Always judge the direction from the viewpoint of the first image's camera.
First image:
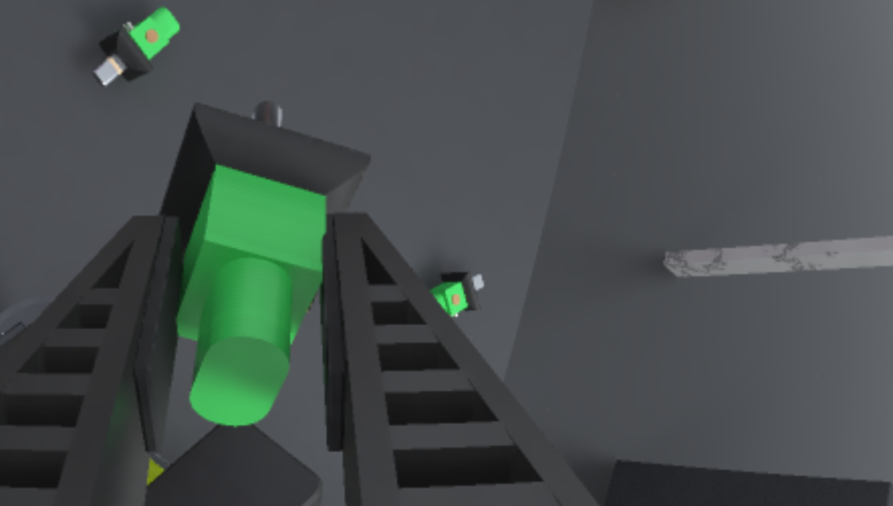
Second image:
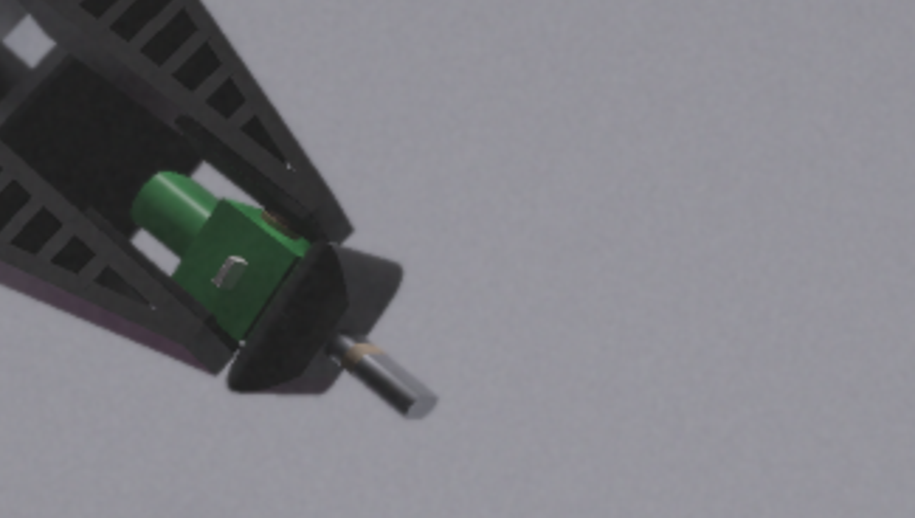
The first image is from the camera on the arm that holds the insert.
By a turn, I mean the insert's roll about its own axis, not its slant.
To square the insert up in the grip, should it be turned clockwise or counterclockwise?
Counterclockwise
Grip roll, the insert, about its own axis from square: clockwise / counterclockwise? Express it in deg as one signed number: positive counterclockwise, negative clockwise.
-20
